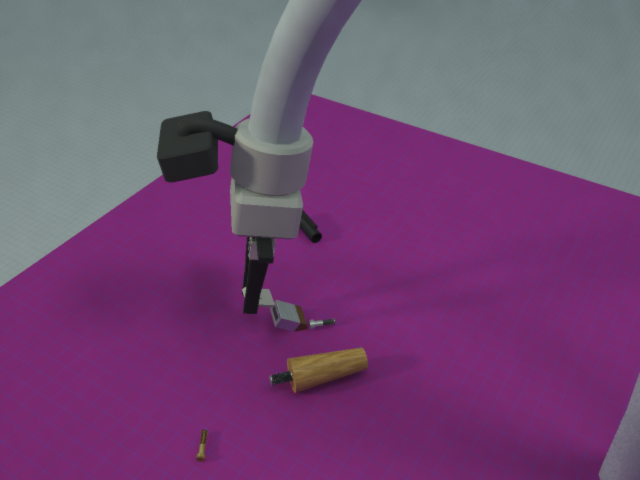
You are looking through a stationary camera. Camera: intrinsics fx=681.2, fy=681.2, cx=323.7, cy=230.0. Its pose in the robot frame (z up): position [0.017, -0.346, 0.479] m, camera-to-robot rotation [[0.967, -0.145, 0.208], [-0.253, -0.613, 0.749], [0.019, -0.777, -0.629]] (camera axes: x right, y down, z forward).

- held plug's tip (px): x=270, y=298
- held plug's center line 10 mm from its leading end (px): x=262, y=298
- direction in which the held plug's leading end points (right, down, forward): [0.68, 0.11, 0.72]
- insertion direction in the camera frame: [0.82, 0.28, 0.50]
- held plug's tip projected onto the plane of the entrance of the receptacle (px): x=276, y=299
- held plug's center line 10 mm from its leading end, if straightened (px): x=261, y=295

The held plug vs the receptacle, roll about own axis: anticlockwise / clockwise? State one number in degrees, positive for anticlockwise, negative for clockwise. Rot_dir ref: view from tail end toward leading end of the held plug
-14

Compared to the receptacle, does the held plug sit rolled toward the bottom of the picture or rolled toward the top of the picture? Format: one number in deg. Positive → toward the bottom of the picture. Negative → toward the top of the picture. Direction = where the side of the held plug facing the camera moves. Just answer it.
14

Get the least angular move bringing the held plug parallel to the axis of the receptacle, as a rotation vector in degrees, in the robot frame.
[-9, -2, -15]

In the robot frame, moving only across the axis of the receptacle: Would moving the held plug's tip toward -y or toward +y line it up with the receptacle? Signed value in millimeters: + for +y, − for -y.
-11.0

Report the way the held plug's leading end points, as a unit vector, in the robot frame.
[0.79, 0.30, -0.53]

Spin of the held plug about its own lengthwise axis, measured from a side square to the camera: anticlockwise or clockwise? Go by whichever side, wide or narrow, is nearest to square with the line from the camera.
anticlockwise

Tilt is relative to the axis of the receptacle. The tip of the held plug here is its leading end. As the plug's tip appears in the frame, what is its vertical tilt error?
Tip tilted up

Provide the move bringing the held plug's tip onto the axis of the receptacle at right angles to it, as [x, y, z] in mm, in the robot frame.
[-3.7, -11.0, -6.1]

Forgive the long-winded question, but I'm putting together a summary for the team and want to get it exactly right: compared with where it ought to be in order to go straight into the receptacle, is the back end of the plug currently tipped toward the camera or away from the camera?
Toward

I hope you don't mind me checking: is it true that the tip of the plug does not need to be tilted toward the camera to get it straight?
No
